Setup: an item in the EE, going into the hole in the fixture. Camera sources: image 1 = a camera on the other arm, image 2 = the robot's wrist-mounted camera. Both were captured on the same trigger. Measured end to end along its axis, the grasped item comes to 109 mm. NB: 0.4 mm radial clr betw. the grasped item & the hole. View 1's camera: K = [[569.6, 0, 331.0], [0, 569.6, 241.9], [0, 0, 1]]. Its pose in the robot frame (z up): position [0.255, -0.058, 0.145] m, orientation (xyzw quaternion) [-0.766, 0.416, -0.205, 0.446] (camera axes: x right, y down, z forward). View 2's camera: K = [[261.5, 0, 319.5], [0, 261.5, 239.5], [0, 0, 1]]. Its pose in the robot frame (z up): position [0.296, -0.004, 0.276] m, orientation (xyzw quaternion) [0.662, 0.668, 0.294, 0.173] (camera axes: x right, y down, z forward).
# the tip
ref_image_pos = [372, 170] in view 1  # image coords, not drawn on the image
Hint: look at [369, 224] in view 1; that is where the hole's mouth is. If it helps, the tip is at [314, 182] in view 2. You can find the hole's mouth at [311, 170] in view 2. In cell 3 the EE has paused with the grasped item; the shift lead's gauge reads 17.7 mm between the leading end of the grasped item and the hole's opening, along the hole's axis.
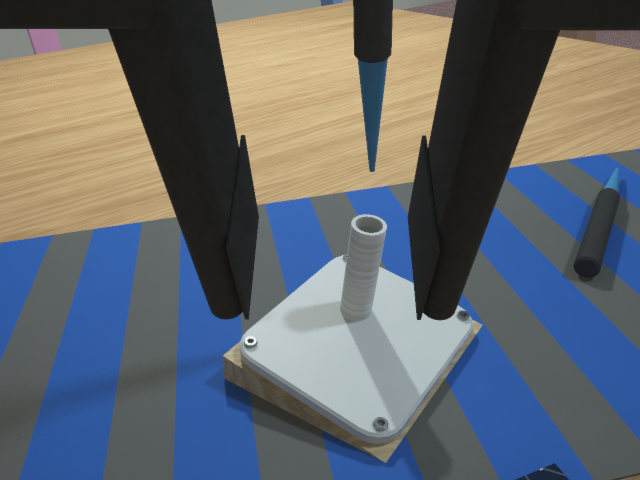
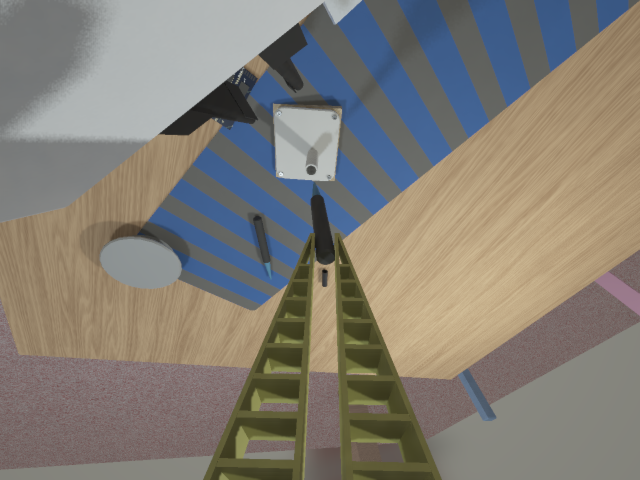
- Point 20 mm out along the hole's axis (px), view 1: [377, 172]
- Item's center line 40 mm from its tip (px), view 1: [372, 46]
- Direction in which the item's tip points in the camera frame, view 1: [0.04, 0.78, 0.62]
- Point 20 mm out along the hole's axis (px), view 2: [310, 180]
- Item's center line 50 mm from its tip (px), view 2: [318, 208]
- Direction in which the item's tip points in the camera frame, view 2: [-0.08, -0.55, 0.83]
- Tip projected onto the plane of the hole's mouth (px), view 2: [315, 174]
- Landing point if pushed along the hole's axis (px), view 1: [365, 216]

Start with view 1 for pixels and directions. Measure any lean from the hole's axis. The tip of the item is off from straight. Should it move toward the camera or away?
toward

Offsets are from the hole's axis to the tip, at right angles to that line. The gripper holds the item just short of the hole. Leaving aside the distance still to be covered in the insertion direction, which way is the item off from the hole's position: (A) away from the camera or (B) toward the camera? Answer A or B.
A

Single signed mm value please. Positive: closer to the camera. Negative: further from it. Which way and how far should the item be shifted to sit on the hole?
5

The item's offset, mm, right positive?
-2 mm

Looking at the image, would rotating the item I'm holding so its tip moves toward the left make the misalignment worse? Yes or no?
No

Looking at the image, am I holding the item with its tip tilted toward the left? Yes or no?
No

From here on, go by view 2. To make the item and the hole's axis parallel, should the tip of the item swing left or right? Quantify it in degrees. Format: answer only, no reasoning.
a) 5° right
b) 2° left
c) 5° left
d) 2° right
a
